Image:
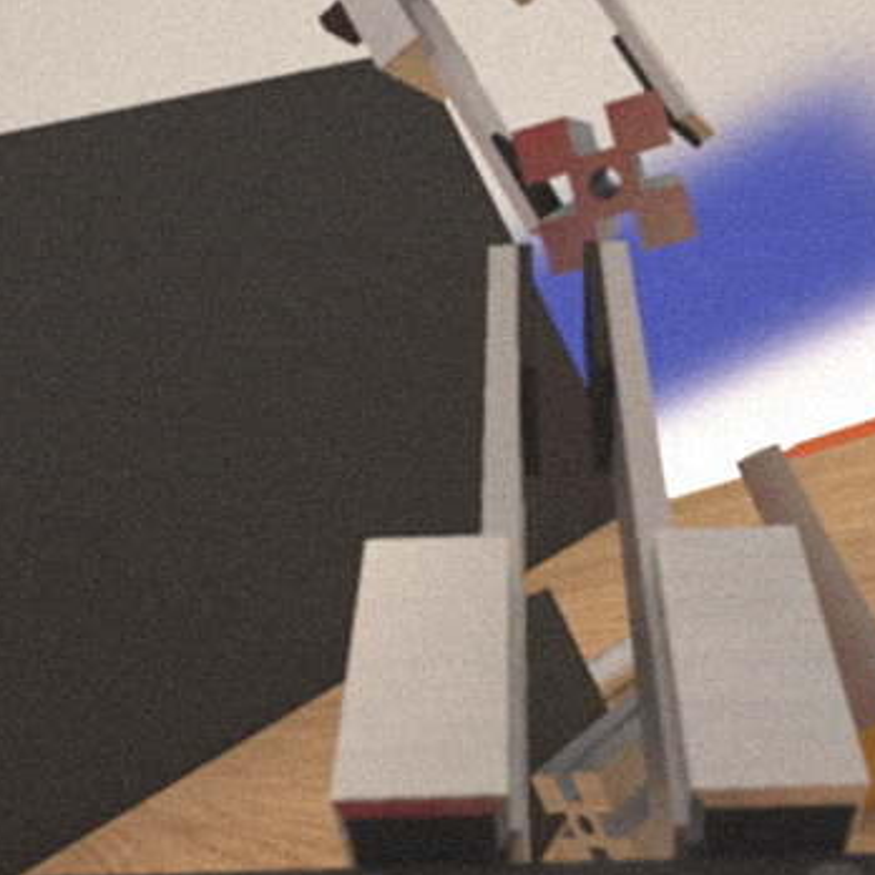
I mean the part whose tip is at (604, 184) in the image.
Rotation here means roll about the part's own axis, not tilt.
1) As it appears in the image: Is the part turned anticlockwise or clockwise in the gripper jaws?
Clockwise

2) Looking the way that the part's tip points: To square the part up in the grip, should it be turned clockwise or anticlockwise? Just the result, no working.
Clockwise
